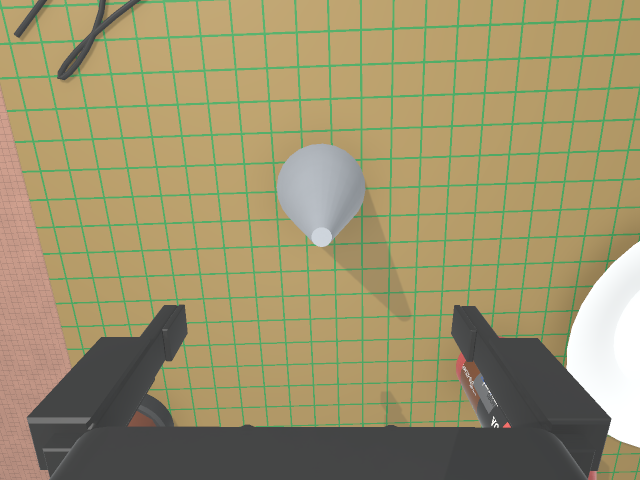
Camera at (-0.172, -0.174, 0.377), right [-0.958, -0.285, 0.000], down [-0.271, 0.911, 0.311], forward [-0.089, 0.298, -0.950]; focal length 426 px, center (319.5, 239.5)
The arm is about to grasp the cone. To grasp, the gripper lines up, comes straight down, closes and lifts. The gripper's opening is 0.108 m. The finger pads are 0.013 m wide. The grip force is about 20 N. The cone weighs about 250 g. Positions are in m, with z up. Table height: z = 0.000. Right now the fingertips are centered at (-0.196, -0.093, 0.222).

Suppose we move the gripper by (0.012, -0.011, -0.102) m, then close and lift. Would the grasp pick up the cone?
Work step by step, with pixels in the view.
Open fingertips: (220, 218) and (393, 219)
Their height above the table: 0.121 m
Way in: clear.
The fingers overlap it by 0.022 m from their tips.
Width at the pads: 0.022 m
Once gripped, the pads press on it about 15° from head-on.
Weight: about 250 g
Center of mass: (321, 199), 0.004 m horizontally from the middle of where it's gripped
The pads can hold that.
Answer: Yes.
